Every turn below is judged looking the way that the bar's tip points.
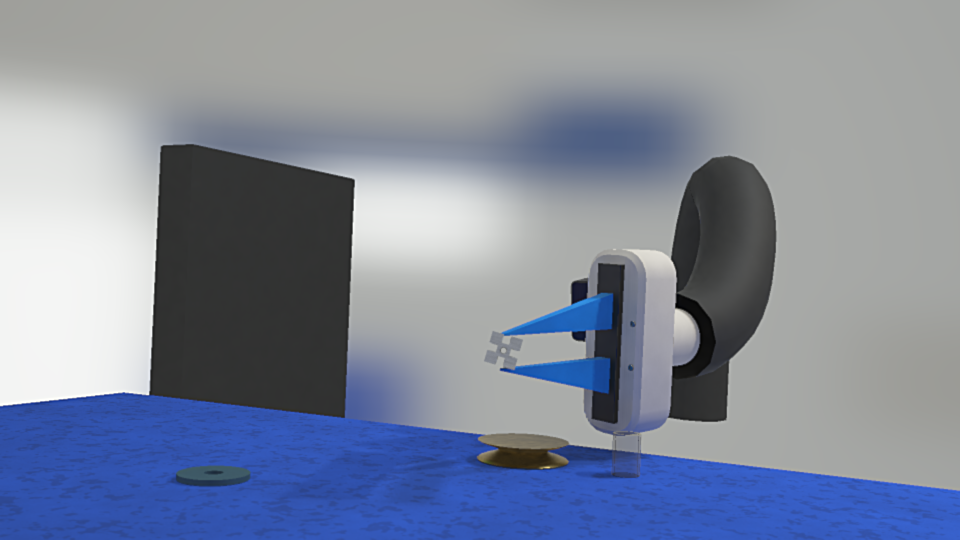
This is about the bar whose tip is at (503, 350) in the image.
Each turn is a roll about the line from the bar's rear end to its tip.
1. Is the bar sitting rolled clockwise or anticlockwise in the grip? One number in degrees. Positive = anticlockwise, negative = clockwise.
14
